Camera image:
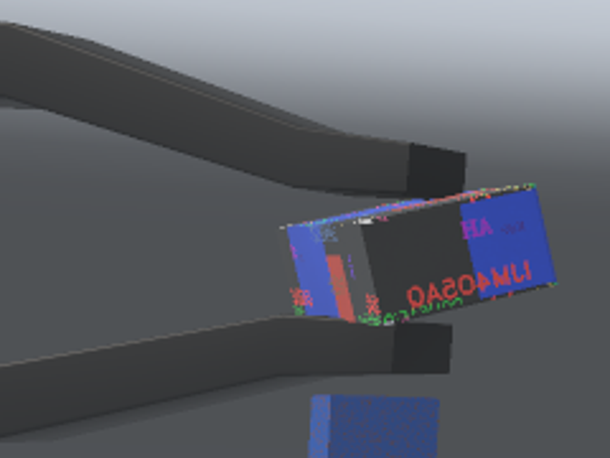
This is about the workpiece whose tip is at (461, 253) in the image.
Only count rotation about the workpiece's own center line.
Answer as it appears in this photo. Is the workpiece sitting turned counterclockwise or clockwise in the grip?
counterclockwise
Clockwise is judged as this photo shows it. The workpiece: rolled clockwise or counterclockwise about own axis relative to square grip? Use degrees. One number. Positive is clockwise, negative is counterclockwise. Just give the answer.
-17
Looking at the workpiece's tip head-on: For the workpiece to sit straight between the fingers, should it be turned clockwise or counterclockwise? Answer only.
clockwise
